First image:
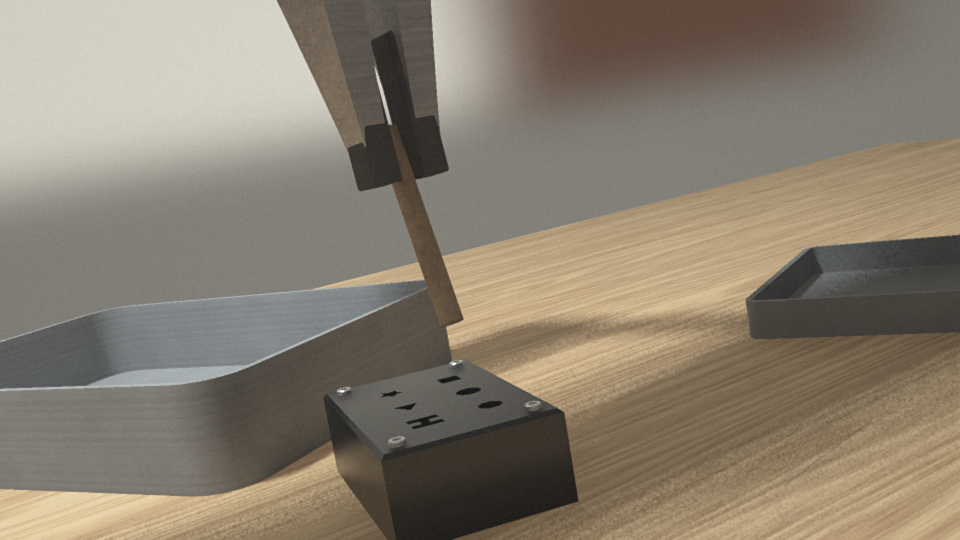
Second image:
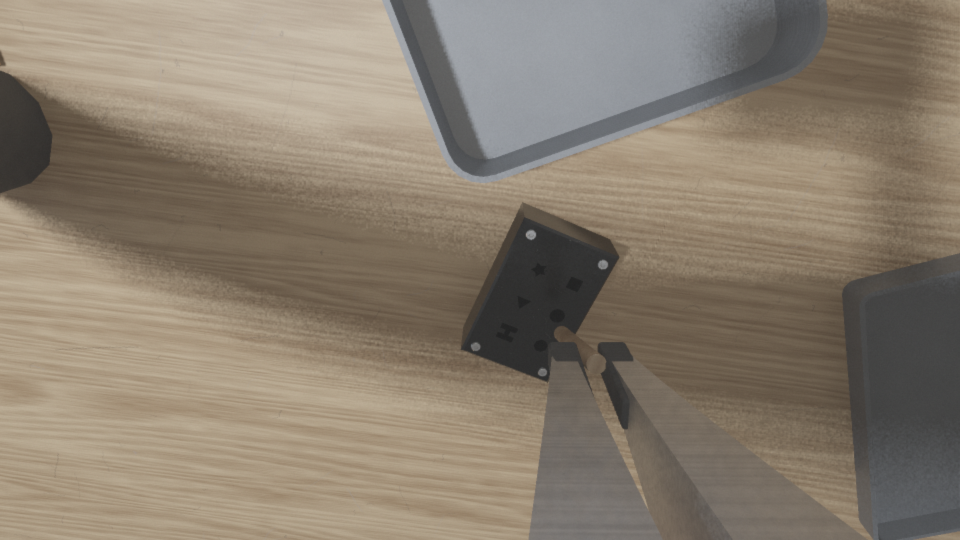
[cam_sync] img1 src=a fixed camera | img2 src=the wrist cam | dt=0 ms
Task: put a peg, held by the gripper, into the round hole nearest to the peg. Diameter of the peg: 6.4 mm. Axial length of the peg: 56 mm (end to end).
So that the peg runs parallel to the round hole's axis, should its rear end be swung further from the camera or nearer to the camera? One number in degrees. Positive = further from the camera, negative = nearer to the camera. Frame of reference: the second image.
19
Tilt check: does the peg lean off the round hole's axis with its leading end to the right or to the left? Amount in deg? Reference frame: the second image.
9° left
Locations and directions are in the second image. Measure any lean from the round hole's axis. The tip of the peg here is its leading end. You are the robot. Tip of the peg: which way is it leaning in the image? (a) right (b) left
b
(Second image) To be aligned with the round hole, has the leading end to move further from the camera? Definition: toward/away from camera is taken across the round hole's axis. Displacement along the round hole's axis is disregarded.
yes
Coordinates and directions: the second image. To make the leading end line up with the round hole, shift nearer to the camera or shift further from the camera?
further
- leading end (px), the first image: (452, 323)
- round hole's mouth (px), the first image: (468, 391)
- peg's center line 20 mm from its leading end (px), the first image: (428, 252)
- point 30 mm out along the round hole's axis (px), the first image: (449, 280)
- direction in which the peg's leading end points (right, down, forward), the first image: [0.33, 0.93, -0.17]
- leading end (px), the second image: (561, 333)
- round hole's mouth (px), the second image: (557, 315)
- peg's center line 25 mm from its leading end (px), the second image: (574, 345)
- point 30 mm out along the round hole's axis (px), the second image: (564, 351)
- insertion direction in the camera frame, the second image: [0.03, -0.39, 0.92]
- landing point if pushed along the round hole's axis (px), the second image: (557, 312)
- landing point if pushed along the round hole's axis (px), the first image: (464, 390)
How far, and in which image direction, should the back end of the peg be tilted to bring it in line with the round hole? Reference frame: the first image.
9° to the right
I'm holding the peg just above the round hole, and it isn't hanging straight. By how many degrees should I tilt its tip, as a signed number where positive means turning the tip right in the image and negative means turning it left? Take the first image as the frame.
-9°
